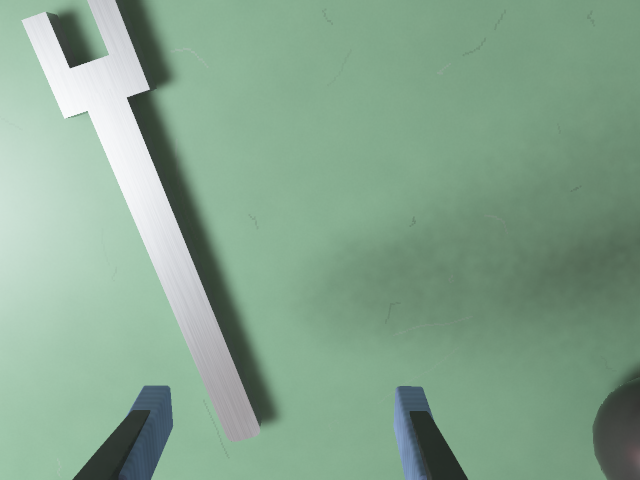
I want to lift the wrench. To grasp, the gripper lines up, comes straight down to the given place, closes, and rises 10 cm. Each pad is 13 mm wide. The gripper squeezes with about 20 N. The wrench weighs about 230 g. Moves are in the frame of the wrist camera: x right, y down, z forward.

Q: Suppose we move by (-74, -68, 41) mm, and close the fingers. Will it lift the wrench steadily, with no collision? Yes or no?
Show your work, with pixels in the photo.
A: Open fingertips: (12, 200) and (191, 201)
Their height above the table: 5 mm
Way in: clear.
The fingers overlap it by 4 mm from their tips.
Width at the pads: 21 mm
Once gripped, the pads press on it head-on.
Weight: about 230 g
Center of mass: (160, 223), 9 mm horizontally from the middle of where it's gripped
The pads can hold that.
Answer: Yes

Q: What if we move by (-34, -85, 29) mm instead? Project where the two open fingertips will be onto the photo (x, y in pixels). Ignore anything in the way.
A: (102, 152) and (292, 154)

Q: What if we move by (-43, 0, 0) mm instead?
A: (35, 406) and (257, 407)

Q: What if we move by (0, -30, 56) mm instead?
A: (208, 294) and (376, 295)

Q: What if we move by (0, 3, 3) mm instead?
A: (174, 412) and (393, 413)

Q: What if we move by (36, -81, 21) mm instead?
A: (290, 160) and (488, 162)

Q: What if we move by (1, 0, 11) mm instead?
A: (185, 396) and (393, 397)

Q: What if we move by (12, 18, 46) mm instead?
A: (232, 417) and (408, 417)
